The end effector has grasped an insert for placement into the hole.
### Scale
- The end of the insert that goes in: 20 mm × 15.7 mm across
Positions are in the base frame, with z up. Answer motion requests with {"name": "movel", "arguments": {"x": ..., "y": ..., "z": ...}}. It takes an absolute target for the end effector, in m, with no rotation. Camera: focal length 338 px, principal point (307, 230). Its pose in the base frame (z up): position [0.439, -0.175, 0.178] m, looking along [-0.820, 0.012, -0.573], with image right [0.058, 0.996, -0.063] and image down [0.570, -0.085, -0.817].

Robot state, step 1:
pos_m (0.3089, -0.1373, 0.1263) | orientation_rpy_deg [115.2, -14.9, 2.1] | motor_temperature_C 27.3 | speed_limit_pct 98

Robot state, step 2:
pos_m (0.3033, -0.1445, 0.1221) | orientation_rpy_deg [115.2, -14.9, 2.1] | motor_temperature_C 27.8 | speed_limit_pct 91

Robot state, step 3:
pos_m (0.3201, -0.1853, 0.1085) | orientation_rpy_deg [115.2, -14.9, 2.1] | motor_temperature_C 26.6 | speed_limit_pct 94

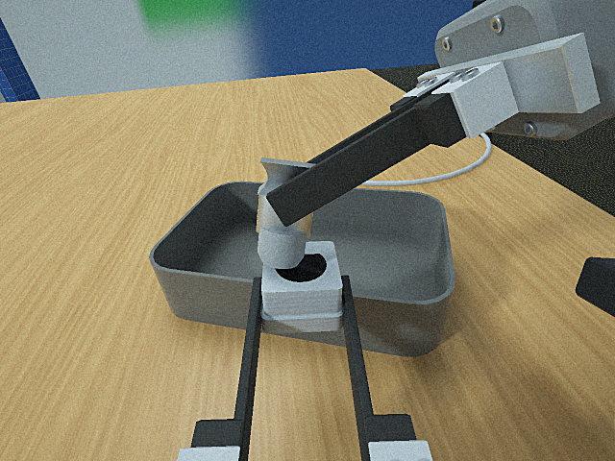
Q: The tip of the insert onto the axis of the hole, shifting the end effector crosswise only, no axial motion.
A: {"name": "movel", "arguments": {"x": 0.3205, "y": -0.1765, "z": 0.1080}}
